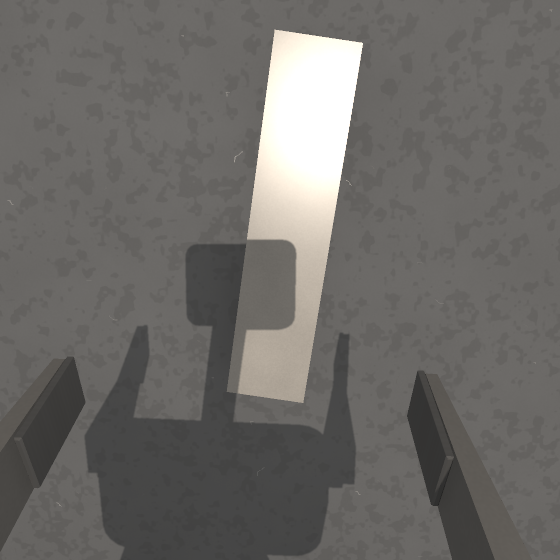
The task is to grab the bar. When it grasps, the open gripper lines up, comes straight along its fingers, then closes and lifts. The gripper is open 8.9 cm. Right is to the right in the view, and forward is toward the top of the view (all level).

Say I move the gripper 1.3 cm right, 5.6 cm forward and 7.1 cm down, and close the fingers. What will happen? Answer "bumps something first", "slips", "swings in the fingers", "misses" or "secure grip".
misses

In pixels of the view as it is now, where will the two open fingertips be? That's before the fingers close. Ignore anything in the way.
(181, 177) and (405, 185)

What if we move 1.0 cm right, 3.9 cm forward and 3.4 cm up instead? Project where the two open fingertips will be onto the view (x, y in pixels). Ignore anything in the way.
(33, 251) and (527, 269)

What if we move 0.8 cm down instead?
(95, 368) and (405, 380)

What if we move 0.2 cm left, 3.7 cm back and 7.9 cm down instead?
(159, 387) and (356, 395)

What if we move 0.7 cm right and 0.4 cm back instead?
(108, 395) and (438, 408)
